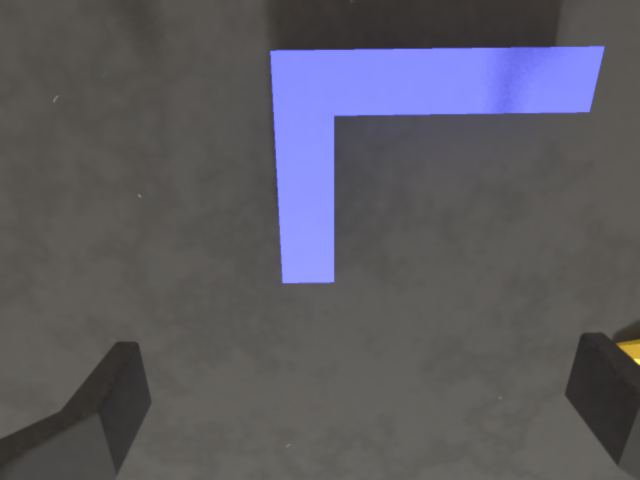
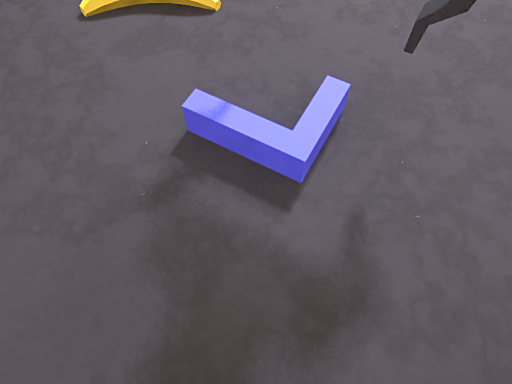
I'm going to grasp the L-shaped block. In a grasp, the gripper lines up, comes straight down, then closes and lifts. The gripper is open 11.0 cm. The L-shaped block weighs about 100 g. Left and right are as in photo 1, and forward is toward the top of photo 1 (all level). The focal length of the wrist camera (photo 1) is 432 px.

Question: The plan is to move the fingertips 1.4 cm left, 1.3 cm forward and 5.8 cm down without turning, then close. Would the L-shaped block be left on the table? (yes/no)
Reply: yes
